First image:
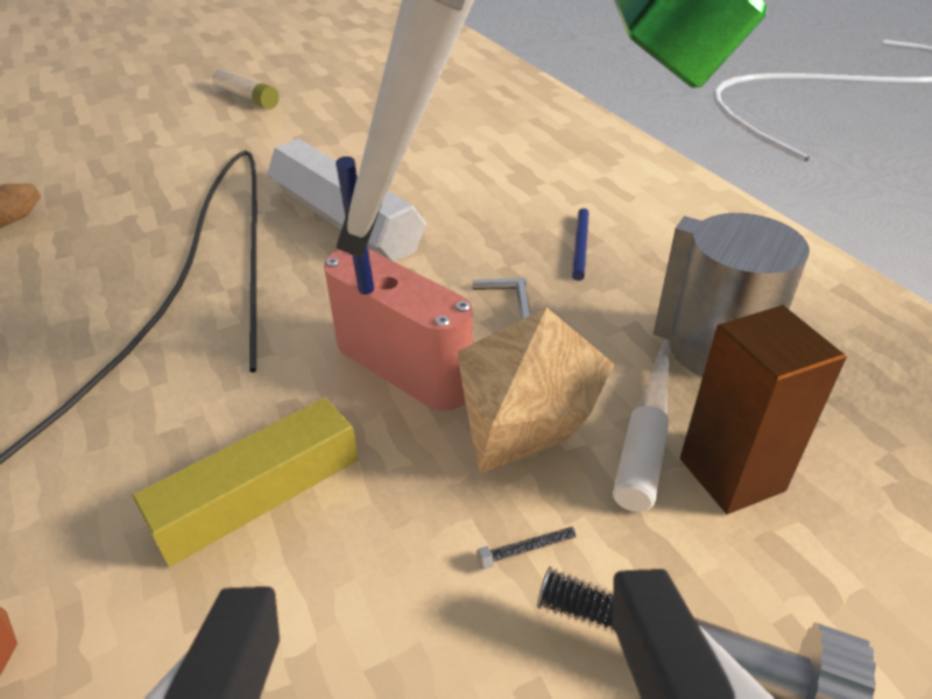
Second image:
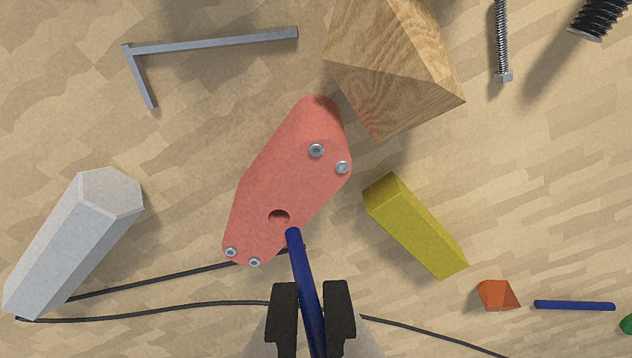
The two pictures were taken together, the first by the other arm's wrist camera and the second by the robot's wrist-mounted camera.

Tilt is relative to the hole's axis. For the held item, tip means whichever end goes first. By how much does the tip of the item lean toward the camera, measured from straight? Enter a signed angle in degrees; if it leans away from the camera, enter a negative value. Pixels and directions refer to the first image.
-11°
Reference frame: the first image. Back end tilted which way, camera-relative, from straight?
Toward the camera.
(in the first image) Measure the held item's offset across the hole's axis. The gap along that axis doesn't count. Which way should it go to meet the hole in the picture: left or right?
Right
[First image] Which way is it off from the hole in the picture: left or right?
Left
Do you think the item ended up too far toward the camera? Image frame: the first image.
Yes
